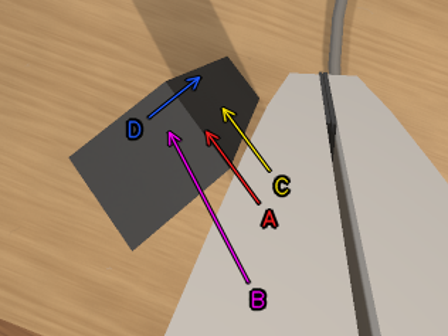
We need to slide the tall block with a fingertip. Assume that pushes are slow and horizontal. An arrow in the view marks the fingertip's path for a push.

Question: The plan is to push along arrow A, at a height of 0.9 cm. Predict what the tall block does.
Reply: It slides, and turns clockwise by about 25° (seen from above).
